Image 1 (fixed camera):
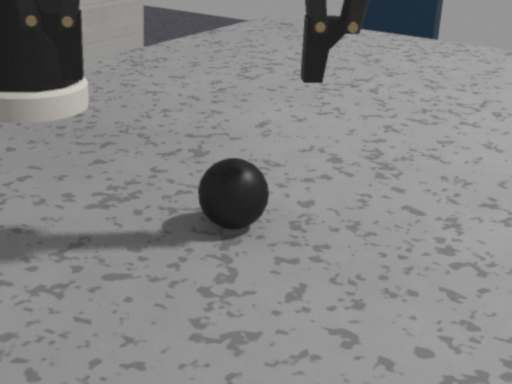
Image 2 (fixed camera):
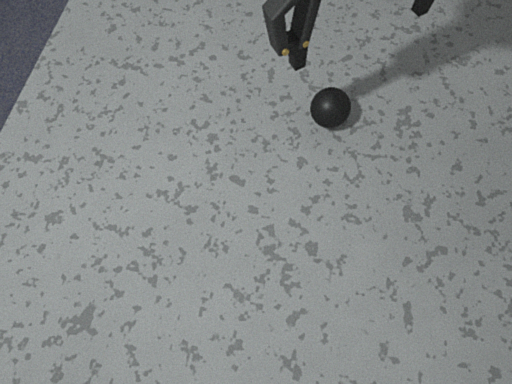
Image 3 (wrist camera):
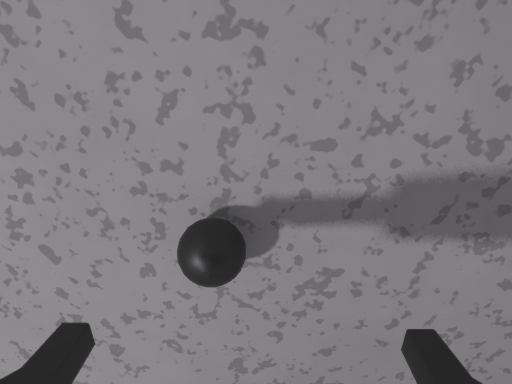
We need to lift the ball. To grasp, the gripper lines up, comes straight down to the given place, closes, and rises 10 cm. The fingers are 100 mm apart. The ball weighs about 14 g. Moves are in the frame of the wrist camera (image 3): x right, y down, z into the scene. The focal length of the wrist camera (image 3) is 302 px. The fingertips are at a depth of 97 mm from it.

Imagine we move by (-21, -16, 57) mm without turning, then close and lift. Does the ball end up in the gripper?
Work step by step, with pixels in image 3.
Open fingertips: (112, 251) and (307, 254)
Their height above the table: 20 mm
Way in: clear.
The fingers overlap it by 15 mm from their tips.
Width at the pads: 34 mm
Once gripped, the pads press on it about 10° from head-on.
Weight: about 14 g
Center of mass: (212, 251), 2 mm horizontally from the middle of where it's gripped
The pads can hold that.
Answer: Yes
